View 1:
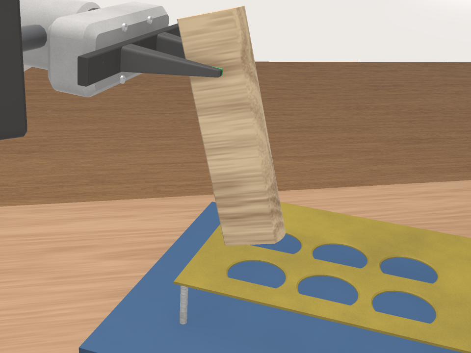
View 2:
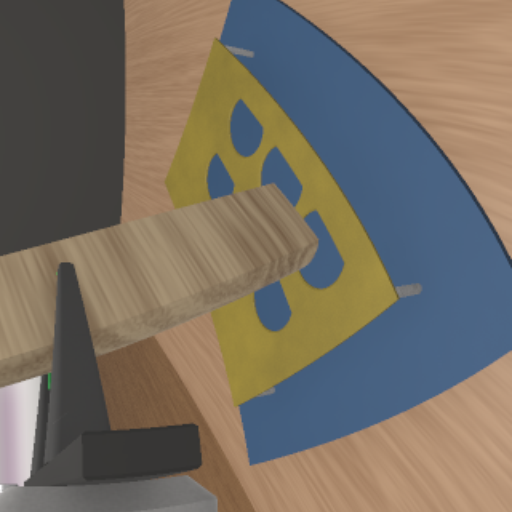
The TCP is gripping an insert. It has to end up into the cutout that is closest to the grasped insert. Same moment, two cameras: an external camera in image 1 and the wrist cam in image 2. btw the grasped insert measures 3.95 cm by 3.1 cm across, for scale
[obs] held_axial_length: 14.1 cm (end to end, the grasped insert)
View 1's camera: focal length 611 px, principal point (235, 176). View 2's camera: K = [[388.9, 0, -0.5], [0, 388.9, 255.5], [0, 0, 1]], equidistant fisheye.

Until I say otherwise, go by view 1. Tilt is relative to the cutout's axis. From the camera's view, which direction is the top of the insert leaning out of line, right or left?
Left
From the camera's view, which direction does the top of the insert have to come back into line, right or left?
Right
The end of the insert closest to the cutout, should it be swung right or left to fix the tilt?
It should be swung left.
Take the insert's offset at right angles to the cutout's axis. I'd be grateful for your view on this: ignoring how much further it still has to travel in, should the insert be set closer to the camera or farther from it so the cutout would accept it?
farther
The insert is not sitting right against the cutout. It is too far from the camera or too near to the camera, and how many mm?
Too near to the camera, by 16 mm.
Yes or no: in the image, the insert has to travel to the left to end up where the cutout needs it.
No
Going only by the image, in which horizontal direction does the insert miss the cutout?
Leftward
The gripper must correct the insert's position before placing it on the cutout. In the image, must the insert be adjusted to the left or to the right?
To the right
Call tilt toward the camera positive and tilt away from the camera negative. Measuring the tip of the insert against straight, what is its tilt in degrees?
+5°
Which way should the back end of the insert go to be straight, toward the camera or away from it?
Toward the camera, by 5°.
